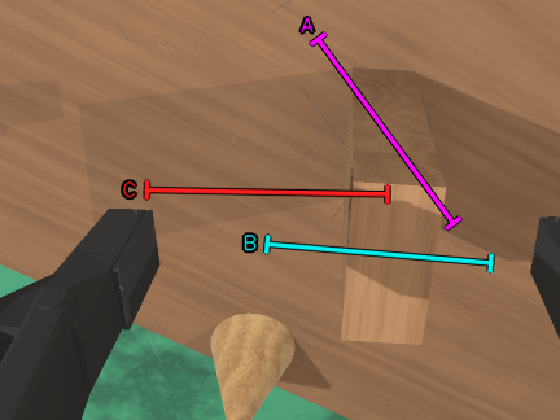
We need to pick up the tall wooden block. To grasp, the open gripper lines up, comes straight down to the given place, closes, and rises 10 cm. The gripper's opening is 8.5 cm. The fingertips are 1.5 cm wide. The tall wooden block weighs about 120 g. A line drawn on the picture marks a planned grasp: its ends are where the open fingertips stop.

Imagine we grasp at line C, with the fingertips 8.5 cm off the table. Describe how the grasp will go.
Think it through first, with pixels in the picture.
Open fingertips: [146, 189] and [387, 194]
Way in: a finger hits the tall wooden block at [393, 211].
Answer: A finger hits the tall wooden block on the way in.
